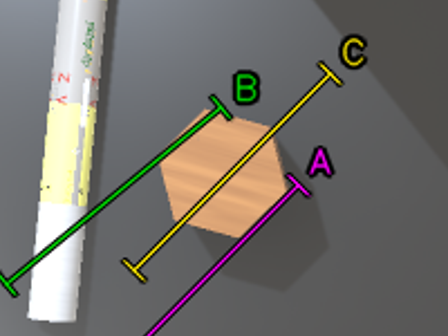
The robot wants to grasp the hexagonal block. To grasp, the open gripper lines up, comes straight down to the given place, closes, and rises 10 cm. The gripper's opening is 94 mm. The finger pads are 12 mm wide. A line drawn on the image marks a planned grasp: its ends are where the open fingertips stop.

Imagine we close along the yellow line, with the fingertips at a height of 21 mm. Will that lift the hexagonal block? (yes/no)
yes
